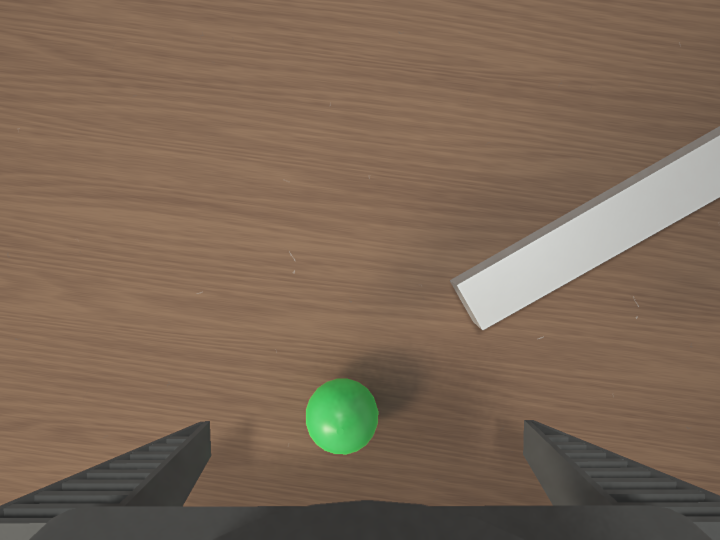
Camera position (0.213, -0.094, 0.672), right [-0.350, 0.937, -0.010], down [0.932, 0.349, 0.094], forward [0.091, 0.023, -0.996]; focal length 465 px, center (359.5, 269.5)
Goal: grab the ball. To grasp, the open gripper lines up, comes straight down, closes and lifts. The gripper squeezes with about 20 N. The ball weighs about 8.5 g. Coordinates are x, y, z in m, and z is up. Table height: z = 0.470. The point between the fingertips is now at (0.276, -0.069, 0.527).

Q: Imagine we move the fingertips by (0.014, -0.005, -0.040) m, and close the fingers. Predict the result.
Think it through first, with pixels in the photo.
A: Open fingertips: (219, 420) and (465, 419)
Their height above the table: 0.018 m
Way in: clear.
The fingers overlap it by 0.012 m from their tips.
Width at the pads: 0.029 m
Once gripped, the pads press on it about 10° from head-on.
Weight: about 8.5 g
Center of mass: (342, 415), 0.001 m horizontally from the middle of where it's gripped
The pads can hold that.
Answer: It's held firmly, and lifts cleanly.
